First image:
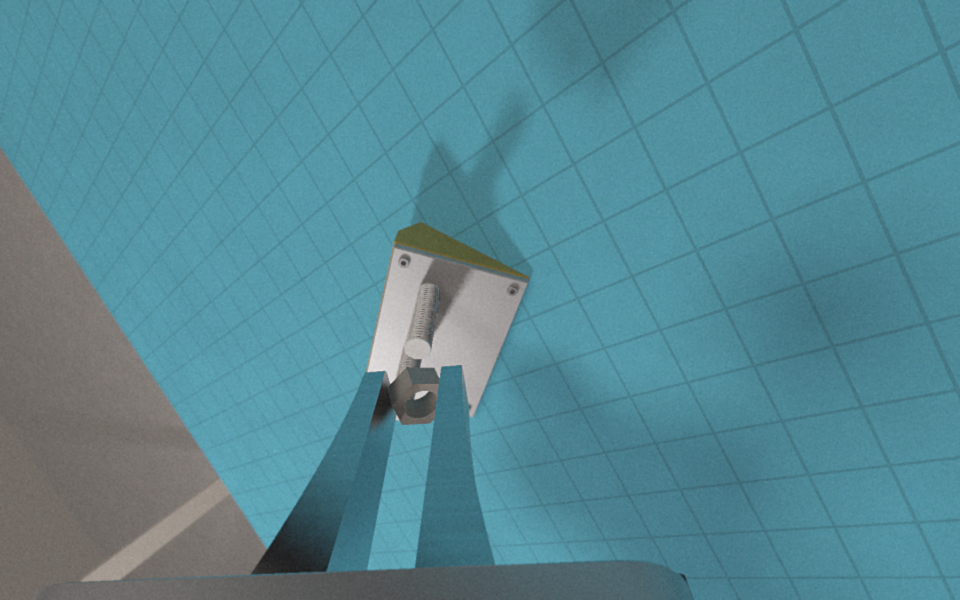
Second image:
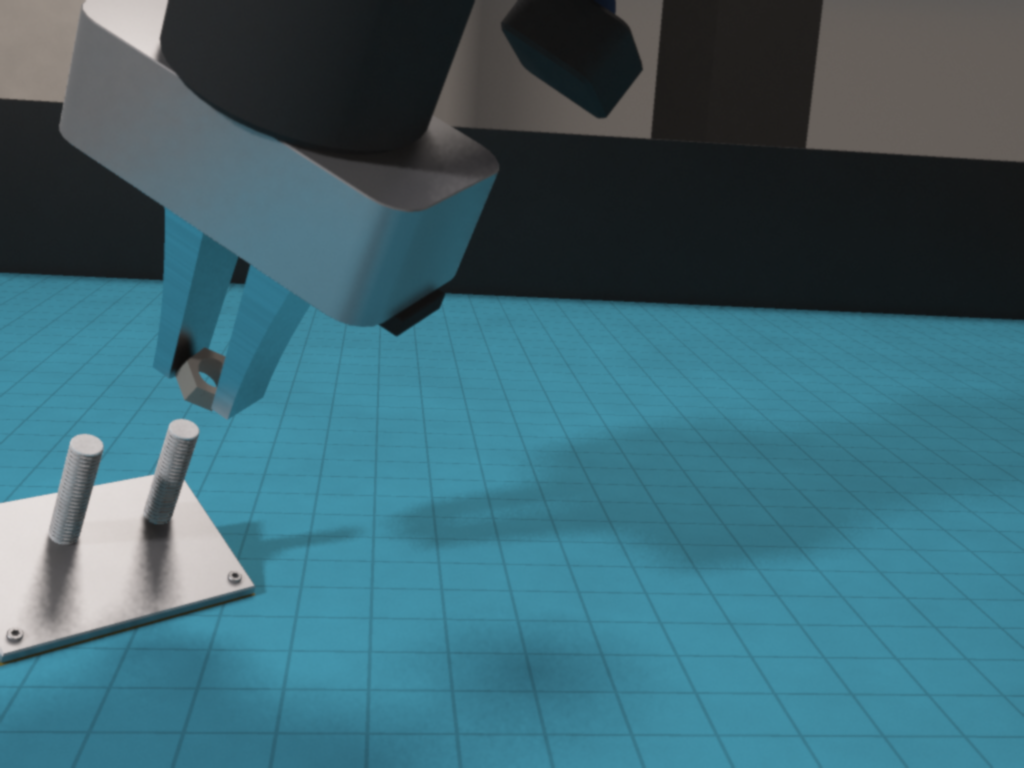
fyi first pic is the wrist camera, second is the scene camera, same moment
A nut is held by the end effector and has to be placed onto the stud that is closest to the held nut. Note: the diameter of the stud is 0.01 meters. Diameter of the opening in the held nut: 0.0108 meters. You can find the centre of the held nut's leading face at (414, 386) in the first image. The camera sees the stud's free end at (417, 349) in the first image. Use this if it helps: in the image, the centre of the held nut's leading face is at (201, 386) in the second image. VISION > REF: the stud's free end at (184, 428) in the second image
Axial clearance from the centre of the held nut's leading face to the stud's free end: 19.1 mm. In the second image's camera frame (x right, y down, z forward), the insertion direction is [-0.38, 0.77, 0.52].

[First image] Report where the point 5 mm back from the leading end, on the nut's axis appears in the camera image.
(418, 397)
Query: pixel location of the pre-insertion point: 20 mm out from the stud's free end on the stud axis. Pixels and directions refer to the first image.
(410, 387)
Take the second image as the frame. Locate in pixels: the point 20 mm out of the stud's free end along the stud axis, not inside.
(199, 381)
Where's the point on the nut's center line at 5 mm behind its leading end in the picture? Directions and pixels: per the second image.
(208, 378)
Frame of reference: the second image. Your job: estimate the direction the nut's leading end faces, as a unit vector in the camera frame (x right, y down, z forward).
[-0.63, 0.51, 0.59]
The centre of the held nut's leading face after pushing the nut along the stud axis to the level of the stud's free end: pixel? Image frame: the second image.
(187, 431)
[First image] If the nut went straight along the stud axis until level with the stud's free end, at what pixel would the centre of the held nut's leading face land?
(421, 349)
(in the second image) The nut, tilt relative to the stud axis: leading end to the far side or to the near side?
Far side
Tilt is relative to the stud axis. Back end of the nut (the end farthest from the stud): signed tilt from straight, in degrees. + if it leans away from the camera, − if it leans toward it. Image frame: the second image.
-12.7°
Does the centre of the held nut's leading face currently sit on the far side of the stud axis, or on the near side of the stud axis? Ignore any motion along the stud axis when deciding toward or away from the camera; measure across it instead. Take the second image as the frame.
Near side
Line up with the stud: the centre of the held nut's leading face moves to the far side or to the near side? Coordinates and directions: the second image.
Far side
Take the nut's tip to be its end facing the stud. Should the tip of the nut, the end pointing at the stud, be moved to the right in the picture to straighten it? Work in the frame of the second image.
Yes
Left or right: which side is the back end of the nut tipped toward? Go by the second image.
Right
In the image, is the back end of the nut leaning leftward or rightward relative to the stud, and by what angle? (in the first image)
Rightward, 20.4°
